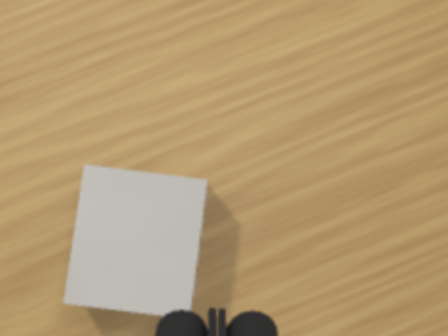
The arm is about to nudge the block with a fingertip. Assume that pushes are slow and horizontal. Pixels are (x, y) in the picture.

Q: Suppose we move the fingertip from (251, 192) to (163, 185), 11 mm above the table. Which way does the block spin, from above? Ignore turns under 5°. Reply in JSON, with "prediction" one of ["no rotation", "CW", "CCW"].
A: {"prediction": "CCW"}
